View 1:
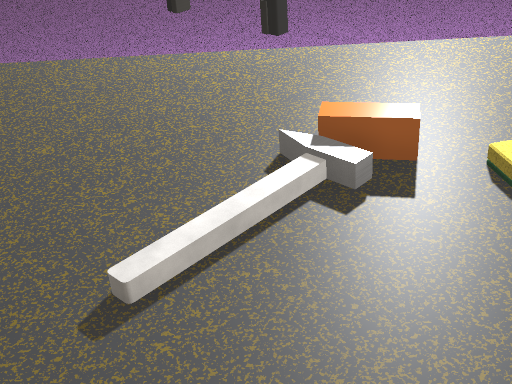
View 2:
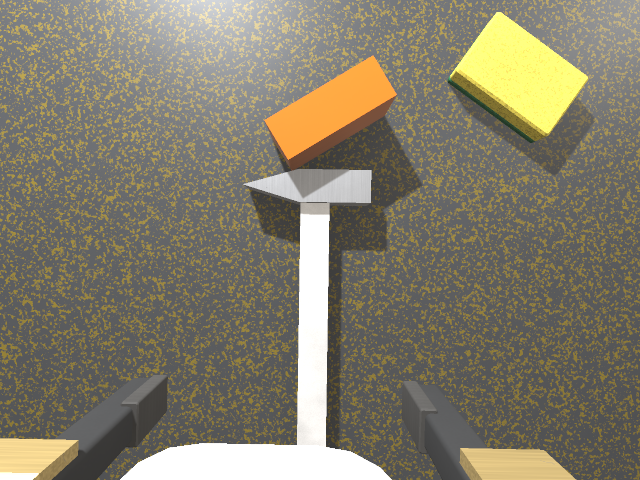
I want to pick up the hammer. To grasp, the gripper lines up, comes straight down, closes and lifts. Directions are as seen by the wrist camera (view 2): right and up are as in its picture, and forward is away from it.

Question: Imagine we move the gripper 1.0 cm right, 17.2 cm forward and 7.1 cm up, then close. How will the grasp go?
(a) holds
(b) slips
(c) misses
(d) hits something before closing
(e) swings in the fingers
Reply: a

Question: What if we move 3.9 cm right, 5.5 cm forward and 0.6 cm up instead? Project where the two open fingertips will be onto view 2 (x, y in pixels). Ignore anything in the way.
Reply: (275, 342) and (445, 346)

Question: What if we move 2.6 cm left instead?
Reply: (106, 392) and (341, 398)

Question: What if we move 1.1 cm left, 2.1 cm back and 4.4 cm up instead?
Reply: (111, 298) and (384, 306)

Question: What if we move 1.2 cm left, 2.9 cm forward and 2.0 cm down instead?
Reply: (169, 408) and (364, 412)

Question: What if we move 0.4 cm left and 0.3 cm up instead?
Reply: (157, 387) and (391, 393)

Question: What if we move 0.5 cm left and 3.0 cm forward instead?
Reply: (184, 367) and (378, 372)

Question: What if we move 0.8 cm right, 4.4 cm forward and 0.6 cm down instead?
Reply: (216, 369) and (396, 374)

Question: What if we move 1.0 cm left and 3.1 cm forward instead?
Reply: (176, 366) and (369, 371)
